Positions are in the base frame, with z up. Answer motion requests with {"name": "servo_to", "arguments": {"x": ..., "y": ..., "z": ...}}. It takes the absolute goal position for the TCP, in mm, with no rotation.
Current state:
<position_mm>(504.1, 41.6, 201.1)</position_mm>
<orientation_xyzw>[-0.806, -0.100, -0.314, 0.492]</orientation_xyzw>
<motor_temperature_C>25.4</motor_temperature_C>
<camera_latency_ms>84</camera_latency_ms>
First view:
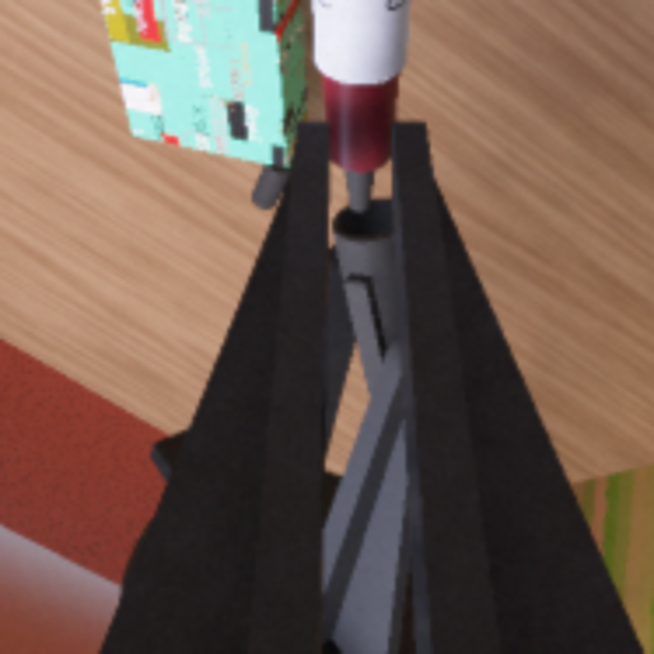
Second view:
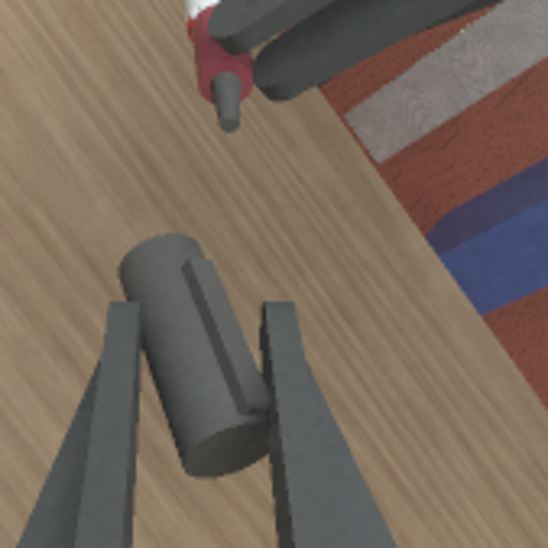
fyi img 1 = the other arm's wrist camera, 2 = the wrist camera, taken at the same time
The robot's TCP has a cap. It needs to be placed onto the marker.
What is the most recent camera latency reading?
84 ms
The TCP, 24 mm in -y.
{"name": "servo_to", "arguments": {"x": 504.1, "y": 17.6, "z": 201.1}}
